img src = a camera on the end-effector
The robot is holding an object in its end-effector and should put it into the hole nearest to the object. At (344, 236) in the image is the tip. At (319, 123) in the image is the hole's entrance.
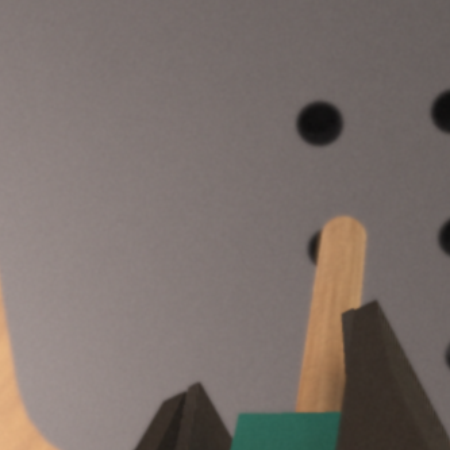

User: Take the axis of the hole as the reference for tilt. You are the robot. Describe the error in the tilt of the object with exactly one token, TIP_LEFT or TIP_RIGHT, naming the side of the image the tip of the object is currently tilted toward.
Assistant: TIP_RIGHT
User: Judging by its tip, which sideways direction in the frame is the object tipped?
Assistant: Right
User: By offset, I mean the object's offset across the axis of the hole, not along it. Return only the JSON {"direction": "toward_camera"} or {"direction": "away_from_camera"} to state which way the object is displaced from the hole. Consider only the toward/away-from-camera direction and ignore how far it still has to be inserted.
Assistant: {"direction": "toward_camera"}
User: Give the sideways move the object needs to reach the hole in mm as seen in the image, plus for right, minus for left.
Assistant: -0.7 mm
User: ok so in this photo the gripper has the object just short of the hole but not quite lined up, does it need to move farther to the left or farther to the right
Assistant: farther to the left
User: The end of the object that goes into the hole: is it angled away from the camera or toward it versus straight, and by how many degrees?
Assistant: Toward the camera, 4°
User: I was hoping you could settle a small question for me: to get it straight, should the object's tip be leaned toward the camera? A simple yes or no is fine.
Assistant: No
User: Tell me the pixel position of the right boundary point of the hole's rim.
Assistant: (343, 120)
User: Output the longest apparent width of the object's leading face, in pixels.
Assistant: 44 px
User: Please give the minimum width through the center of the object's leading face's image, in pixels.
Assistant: 39 px
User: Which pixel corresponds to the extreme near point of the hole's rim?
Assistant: (316, 101)
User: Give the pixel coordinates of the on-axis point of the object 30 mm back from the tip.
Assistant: (325, 395)
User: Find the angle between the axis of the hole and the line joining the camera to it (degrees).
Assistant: 17°
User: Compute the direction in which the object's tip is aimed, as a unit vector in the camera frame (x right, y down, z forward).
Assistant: [0.07, -0.40, 0.91]
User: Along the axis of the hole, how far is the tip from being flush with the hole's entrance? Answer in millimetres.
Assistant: 42.7 mm
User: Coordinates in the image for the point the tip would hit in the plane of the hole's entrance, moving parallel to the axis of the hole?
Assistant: (324, 117)
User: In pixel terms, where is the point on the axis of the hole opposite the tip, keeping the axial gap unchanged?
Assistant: (338, 243)
